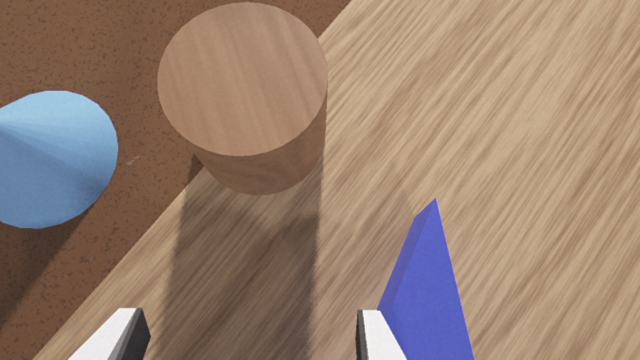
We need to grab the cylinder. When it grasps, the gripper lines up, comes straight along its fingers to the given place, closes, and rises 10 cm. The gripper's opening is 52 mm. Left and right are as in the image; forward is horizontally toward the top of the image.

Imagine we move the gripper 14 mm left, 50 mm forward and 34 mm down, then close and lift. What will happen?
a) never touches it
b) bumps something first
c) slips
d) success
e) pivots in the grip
b

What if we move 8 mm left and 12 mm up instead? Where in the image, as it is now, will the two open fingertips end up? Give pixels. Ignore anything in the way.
(90, 323) and (323, 325)

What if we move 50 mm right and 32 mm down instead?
(341, 319) and (504, 320)

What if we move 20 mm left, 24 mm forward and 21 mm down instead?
(113, 239) and (283, 241)
